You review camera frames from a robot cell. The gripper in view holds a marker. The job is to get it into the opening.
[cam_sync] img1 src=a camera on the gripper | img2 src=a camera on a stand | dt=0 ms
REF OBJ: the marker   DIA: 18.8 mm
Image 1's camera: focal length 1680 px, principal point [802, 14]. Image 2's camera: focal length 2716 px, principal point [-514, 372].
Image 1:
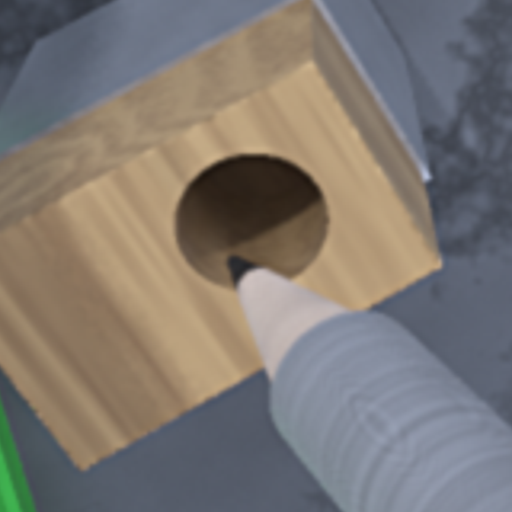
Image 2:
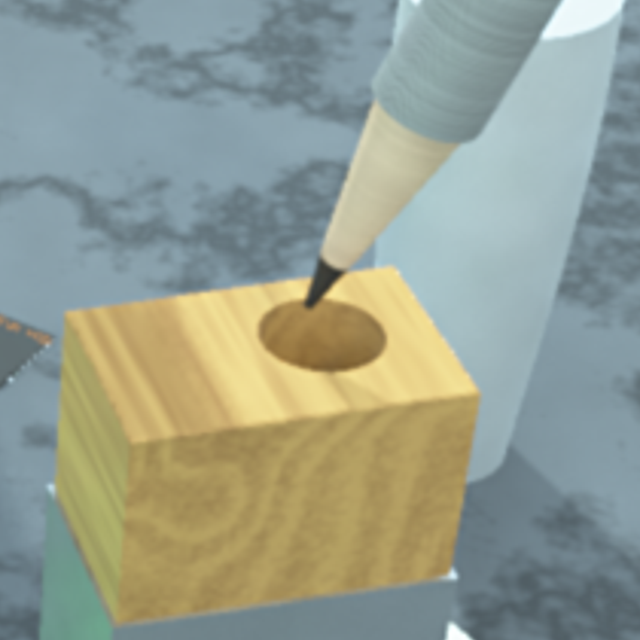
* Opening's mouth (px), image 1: [252, 222]
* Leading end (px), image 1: [232, 261]
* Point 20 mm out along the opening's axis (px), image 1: [249, 276]
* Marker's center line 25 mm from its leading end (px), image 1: [292, 325]
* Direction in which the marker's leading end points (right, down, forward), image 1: [-0.58, -0.22, 0.79]
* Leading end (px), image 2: [308, 305]
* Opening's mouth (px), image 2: [321, 334]
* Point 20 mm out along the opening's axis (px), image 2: [333, 239]
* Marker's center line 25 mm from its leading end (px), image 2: [373, 196]
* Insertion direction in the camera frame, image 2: [0.08, 0.79, 0.60]
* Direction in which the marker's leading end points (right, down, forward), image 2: [-0.22, 0.70, 0.67]
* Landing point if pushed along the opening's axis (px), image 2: [304, 341]
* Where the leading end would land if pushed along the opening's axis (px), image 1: [234, 241]

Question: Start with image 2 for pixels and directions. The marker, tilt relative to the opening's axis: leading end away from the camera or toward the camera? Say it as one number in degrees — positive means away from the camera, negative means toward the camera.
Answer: 1

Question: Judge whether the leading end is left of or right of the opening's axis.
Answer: Left

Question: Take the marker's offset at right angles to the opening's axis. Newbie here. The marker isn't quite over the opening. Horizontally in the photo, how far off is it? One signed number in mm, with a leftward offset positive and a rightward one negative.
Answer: +2.8 mm

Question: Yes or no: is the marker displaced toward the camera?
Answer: Yes

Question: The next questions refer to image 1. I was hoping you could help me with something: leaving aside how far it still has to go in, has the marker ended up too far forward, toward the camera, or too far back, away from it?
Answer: back

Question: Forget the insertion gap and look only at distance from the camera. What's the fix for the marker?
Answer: Move it toward the camera.
